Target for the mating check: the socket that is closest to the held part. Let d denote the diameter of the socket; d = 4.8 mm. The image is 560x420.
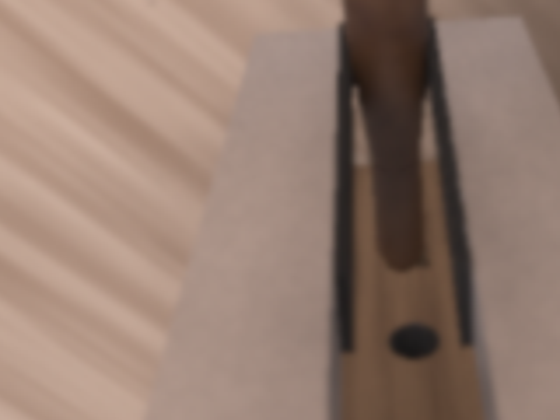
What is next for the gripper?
Shift the held part 1 mm right and 1 mm farther from the camera. Then push it straight in.
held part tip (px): (402, 263)
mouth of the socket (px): (414, 340)
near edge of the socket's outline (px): (415, 358)
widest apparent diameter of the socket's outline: 49 px
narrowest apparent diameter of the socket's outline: 34 px
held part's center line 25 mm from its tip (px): (386, 20)
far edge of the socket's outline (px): (413, 324)
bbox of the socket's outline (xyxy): [389, 324, 438, 358]
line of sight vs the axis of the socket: 47.3°
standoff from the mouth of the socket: 10 mm
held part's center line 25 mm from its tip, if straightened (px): (386, 21)
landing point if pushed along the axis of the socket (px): (407, 348)
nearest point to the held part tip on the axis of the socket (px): (409, 256)
